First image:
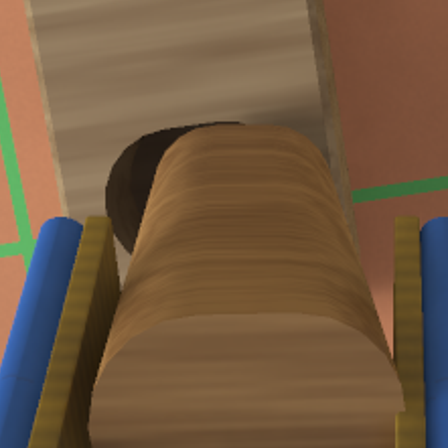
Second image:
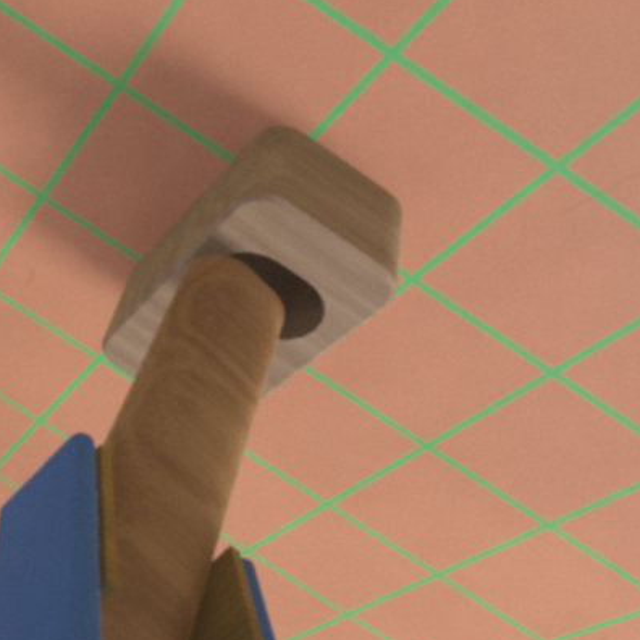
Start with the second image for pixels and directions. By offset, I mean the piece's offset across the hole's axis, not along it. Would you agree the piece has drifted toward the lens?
Yes
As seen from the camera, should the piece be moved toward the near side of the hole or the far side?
far
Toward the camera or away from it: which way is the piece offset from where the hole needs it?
Toward
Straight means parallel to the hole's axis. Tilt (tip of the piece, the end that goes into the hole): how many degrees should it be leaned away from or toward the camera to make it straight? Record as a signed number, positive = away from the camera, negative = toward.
-5.3°
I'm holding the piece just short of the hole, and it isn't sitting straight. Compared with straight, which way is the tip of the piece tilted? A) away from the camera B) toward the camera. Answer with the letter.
A
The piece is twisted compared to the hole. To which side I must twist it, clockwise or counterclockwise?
Counterclockwise
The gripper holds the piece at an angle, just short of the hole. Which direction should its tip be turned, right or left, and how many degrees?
Left, 3.0 degrees
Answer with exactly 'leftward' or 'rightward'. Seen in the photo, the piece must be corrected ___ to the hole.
rightward
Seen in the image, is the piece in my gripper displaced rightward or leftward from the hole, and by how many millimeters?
Leftward, 5.9 mm
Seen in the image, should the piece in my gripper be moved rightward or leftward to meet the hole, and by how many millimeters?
Rightward, 5.9 mm
